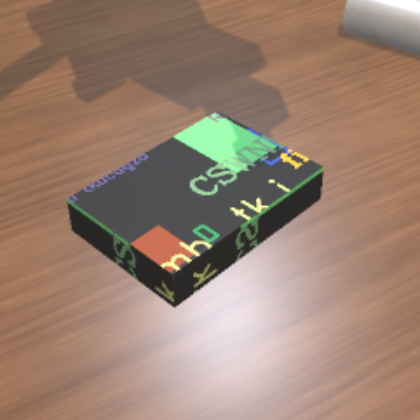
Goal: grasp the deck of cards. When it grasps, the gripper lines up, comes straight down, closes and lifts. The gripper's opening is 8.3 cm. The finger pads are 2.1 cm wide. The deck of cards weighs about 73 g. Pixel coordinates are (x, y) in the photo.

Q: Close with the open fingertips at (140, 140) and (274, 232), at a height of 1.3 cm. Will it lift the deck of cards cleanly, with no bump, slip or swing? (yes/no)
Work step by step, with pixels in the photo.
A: Way in: clear.
The fingers overlap it by 0.4 cm from their tips.
Width at the pads: 6.1 cm
Once gripped, the pads press on it head-on.
Weight: about 73 g
Center of mass: (198, 198), 0.5 cm horizontally from the middle of where it's gripped
The pads can hold that.
Answer: yes
